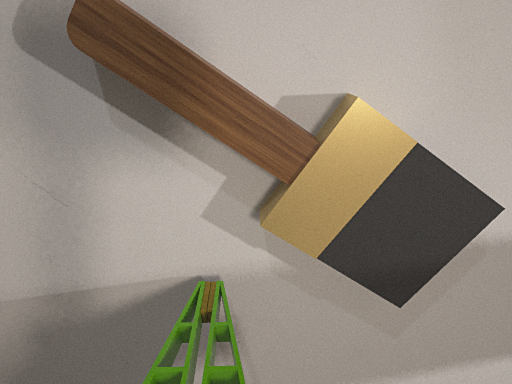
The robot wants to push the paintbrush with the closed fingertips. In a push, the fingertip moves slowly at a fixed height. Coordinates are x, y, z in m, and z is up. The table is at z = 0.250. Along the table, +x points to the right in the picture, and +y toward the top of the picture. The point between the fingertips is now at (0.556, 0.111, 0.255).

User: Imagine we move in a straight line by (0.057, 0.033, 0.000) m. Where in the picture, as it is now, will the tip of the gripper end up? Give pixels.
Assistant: (353, 218)

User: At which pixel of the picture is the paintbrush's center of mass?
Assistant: (322, 173)

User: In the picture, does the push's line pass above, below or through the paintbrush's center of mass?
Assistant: Below it

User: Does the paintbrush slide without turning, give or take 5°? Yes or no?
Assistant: No

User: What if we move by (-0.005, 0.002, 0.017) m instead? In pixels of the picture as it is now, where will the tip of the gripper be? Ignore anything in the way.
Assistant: (194, 310)
